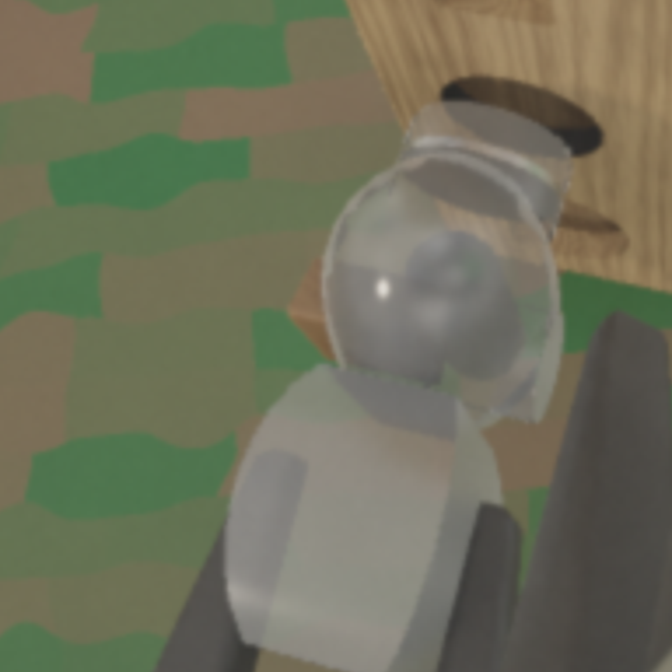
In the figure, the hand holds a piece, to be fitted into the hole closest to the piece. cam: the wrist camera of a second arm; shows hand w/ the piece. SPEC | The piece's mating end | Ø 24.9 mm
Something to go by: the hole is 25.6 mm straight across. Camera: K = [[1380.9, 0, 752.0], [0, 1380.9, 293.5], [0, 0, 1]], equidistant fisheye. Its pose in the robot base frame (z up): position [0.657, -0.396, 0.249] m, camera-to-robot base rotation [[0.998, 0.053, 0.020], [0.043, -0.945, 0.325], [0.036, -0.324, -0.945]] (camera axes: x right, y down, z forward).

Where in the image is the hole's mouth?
(521, 118)
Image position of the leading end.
(493, 140)
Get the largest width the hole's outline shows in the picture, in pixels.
171
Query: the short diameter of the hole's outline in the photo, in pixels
68
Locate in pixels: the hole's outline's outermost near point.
(533, 84)
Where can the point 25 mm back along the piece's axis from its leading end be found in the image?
(445, 297)
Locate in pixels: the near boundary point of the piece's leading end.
(502, 109)
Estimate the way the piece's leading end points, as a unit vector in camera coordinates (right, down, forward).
[0.21, -0.92, 0.32]
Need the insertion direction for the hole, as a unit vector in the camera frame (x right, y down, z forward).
[0.21, -0.92, 0.32]
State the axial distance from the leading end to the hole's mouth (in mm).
5
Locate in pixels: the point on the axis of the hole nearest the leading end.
(512, 146)
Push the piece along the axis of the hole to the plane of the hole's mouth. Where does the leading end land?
(502, 112)
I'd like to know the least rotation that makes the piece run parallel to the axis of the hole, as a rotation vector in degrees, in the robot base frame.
[0, 0, 0]
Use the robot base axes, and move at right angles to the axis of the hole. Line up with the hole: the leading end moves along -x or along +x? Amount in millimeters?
3 mm +x
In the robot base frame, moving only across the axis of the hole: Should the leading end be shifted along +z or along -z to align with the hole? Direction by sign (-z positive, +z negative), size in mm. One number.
1
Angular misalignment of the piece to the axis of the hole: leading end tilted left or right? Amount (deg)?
0 deg
